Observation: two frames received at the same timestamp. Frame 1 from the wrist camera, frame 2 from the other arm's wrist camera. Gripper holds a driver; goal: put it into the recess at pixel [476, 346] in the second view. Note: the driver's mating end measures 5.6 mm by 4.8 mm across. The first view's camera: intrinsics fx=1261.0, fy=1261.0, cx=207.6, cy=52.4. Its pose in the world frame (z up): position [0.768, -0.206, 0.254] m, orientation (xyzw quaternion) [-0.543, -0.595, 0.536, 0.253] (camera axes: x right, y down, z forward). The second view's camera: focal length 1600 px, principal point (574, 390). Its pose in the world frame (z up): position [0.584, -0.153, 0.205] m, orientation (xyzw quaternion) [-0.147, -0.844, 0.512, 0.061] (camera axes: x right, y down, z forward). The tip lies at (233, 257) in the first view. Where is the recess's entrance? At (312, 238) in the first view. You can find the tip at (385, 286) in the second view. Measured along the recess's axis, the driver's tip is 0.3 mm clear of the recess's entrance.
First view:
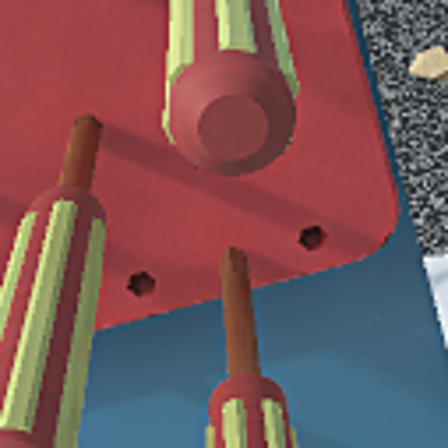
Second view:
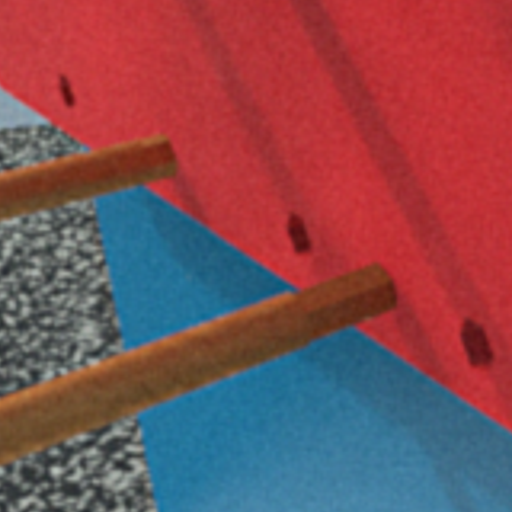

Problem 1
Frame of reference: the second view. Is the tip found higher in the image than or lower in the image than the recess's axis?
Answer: higher
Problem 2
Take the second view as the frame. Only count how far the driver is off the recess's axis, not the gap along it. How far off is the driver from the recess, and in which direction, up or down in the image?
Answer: 8.3 mm up
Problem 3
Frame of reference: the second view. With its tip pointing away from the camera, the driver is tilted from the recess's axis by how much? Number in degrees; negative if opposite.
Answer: -1
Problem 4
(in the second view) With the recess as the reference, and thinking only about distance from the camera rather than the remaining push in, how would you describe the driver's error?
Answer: Further from the camera than the target
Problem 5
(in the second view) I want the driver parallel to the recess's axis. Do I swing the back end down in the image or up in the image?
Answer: up
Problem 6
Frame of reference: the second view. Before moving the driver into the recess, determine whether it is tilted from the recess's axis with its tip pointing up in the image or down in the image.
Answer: up
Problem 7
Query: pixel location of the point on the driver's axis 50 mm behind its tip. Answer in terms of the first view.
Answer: (248, 412)
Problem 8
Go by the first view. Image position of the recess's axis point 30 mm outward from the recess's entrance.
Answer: (328, 314)
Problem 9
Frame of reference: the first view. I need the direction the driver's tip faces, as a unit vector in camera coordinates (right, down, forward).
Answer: [-0.03, -0.35, 0.93]
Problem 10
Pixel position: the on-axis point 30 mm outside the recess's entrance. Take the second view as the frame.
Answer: (174, 452)
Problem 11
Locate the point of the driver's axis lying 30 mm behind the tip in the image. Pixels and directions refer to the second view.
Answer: (102, 393)
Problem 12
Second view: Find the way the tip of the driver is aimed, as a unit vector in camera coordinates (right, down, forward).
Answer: [0.80, -0.36, 0.48]
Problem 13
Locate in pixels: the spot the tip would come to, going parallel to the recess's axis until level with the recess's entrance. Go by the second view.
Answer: (387, 285)
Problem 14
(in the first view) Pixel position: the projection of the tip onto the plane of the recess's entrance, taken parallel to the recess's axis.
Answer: (233, 256)
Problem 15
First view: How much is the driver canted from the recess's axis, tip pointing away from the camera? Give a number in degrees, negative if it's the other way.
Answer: -3
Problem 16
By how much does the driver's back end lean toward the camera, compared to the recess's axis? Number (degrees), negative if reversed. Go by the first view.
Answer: -3
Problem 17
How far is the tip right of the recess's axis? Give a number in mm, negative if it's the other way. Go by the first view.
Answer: -16.3
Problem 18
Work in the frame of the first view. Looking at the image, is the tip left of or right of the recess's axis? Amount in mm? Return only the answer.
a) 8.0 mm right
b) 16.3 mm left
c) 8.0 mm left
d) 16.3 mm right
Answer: b
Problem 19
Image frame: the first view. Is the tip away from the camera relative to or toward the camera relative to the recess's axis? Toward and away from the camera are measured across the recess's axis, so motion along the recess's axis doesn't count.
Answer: away
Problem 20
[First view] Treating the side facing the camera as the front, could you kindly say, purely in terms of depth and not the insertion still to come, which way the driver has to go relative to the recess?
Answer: Toward the front
